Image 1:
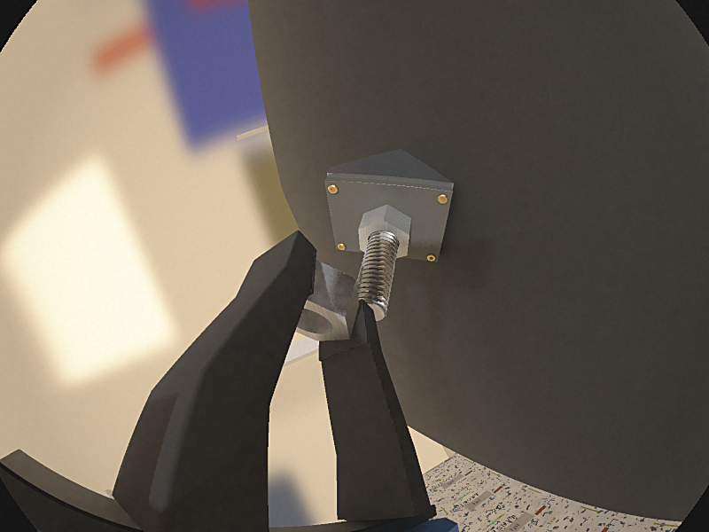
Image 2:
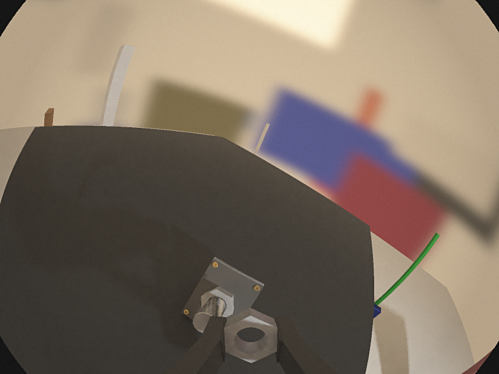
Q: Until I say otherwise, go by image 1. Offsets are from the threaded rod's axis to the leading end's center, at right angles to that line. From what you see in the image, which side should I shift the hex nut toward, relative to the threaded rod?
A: The right

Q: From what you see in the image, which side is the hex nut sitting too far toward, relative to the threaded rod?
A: The left

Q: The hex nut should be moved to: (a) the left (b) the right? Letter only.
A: b

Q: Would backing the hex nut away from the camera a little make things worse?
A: No

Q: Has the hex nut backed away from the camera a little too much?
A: No

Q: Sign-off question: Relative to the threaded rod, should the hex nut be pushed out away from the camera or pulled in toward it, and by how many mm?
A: Out away from the camera, 25.2 mm
